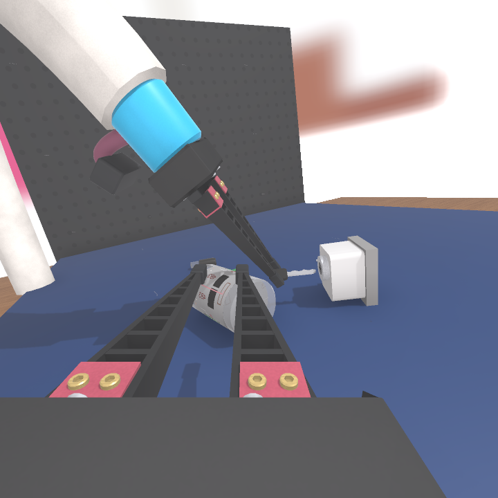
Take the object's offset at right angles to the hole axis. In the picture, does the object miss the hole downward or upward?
It misses downward in the picture.
